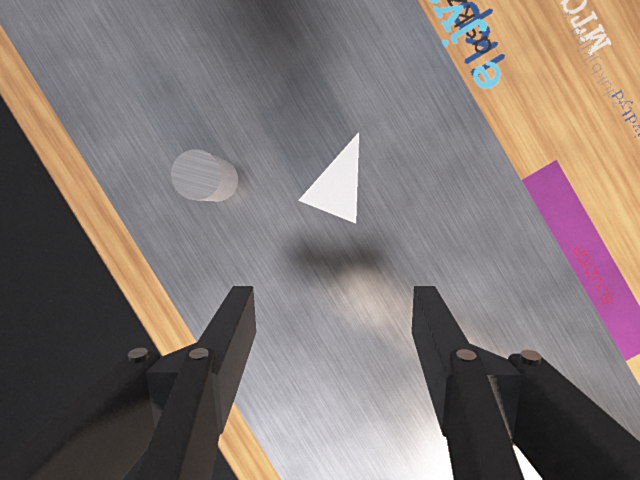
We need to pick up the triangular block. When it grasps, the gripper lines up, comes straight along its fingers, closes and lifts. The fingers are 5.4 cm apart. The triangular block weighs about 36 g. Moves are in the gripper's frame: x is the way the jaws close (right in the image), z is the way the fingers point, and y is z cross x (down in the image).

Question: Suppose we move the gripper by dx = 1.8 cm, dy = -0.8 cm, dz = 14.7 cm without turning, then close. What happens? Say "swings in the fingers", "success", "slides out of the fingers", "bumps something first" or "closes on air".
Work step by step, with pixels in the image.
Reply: Open fingertips: [321, 190] and [406, 189]
Their height above the table: 2.3 cm
Way in: a finger hits the triangular block at [320, 209].
Answer: bumps something first

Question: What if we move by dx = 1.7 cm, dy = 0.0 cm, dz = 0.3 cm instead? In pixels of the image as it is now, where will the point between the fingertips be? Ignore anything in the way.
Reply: [381, 306]

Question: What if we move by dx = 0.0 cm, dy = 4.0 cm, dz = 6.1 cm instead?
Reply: [335, 324]

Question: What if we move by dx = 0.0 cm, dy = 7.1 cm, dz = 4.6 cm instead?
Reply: [335, 397]

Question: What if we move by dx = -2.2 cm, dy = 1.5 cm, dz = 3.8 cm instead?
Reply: [282, 300]

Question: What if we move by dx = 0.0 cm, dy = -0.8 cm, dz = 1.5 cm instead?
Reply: [333, 272]

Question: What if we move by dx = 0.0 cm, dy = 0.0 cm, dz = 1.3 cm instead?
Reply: [333, 294]

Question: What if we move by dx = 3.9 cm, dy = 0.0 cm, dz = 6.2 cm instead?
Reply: [418, 248]

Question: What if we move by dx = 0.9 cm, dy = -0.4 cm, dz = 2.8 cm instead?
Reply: [356, 267]
